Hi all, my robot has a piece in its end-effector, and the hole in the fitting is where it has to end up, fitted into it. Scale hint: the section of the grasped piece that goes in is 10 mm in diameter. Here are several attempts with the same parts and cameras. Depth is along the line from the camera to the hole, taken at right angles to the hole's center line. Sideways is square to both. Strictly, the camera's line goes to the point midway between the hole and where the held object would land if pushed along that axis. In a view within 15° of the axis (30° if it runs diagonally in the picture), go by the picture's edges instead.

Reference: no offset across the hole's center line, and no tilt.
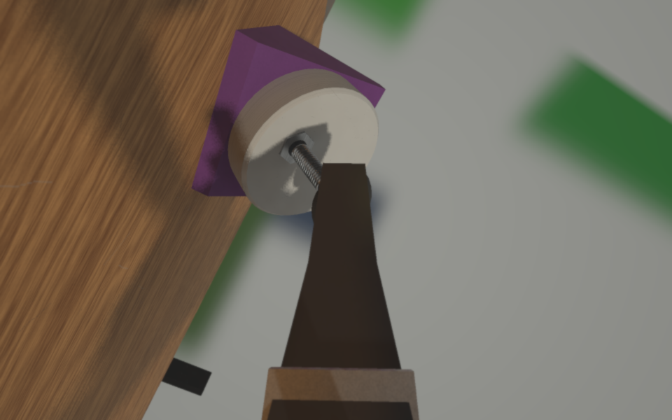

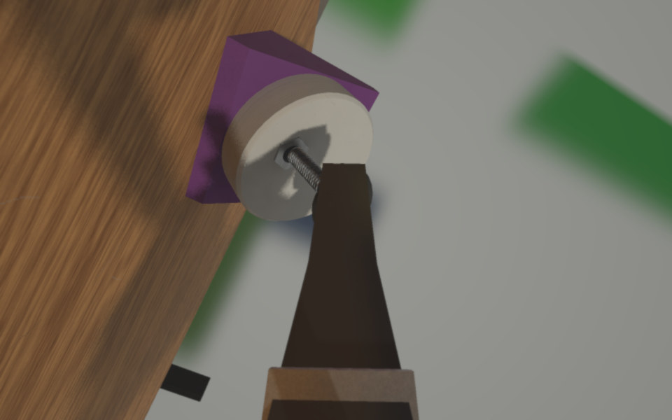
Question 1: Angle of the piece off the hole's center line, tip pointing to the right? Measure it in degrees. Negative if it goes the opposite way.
-3
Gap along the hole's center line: 1.5 mm

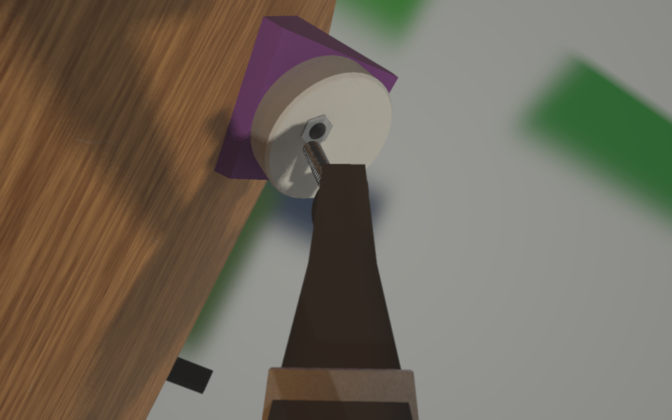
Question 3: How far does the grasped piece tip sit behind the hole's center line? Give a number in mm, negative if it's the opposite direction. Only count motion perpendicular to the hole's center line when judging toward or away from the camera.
-4.1
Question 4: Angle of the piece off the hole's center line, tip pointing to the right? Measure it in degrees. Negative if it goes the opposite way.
10
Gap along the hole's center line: 9.6 mm

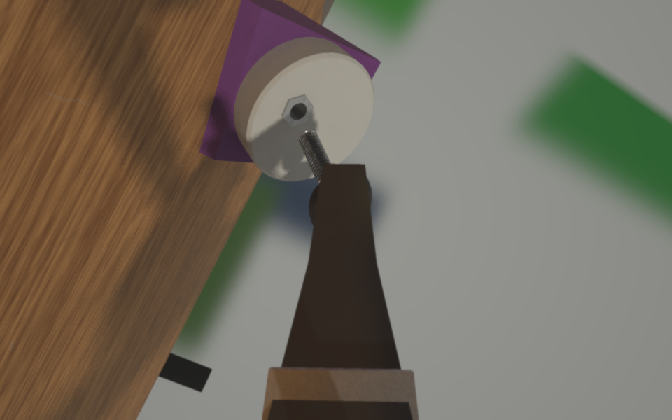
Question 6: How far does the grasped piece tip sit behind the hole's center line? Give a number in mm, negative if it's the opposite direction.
-8.4
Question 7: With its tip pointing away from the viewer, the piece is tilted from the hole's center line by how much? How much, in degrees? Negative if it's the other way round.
-9
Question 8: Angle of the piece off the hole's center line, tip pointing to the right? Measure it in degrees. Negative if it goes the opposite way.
13
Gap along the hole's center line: 26.5 mm

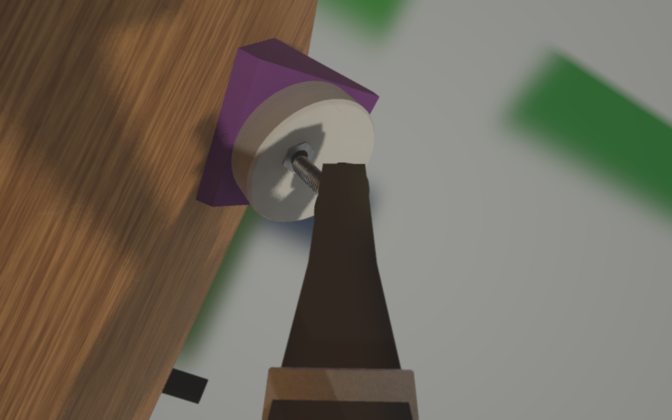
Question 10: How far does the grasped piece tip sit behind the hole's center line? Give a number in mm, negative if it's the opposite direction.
-0.8
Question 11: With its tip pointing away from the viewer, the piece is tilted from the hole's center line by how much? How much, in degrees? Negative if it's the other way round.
11
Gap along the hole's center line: 4.0 mm

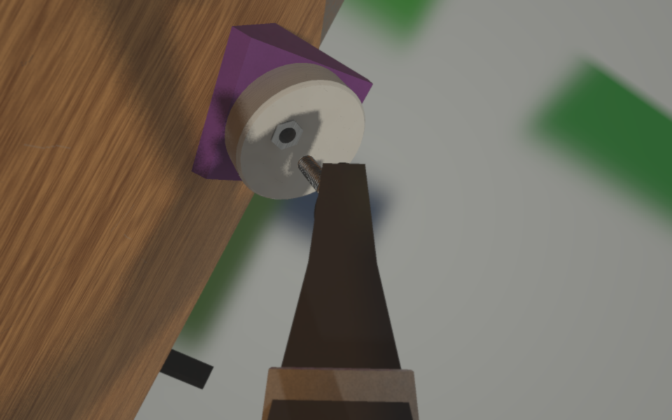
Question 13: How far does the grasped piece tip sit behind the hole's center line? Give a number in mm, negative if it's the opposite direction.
2.1
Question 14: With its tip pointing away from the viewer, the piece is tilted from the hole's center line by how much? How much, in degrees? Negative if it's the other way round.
13
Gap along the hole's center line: 22.6 mm

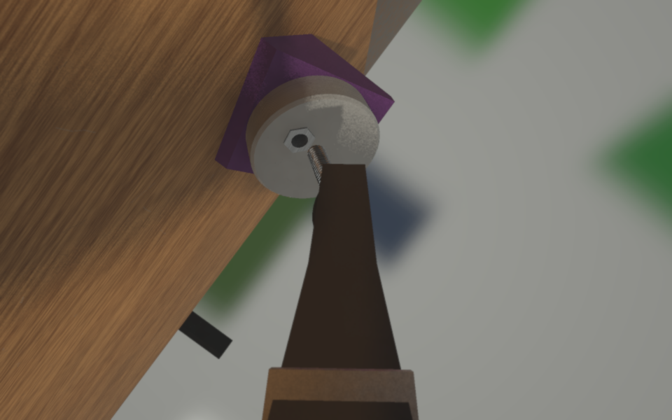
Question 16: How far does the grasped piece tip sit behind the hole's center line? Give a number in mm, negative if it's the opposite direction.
-12.1
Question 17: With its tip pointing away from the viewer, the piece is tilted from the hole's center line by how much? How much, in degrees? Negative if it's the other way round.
5
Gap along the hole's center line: 26.2 mm

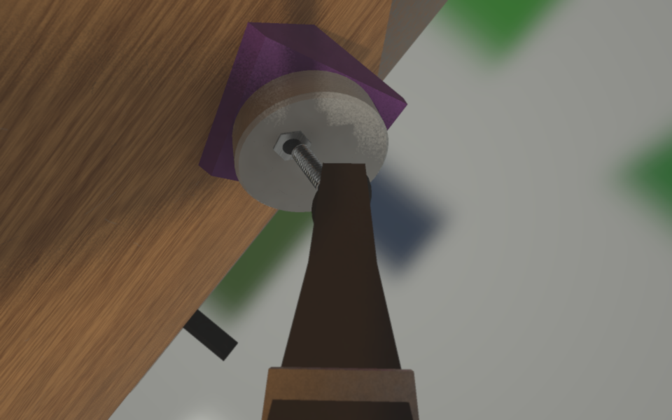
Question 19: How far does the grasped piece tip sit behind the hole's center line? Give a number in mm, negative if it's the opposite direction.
0.9
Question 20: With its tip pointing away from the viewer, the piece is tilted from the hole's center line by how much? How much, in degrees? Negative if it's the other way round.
-2
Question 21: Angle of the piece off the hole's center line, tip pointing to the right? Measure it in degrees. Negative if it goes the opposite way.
-16
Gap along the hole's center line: 3.7 mm
